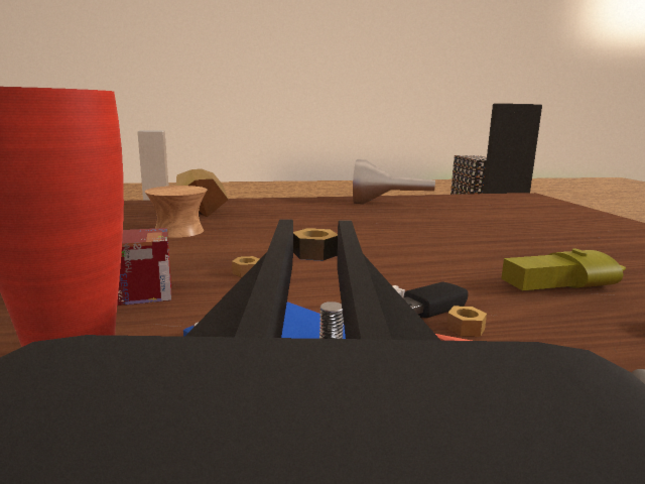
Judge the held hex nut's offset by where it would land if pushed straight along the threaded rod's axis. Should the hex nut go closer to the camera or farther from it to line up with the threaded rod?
Closer
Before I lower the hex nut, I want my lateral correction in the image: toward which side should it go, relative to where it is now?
The right.
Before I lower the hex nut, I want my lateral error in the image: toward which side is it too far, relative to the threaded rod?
The left.
